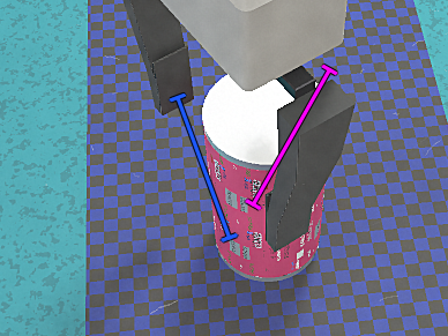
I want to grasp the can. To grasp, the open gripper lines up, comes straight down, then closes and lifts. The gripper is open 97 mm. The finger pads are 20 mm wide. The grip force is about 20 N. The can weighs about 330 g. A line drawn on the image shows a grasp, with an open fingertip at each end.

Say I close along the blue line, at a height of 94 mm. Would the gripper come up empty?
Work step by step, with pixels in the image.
Open fingertips: [177, 97] and [229, 237]
Way in: clear.
The fingers overlap it by 28 mm from their tips.
They meet a corner or a slope.
That's too steep for friction to hold.
Answer: Yes
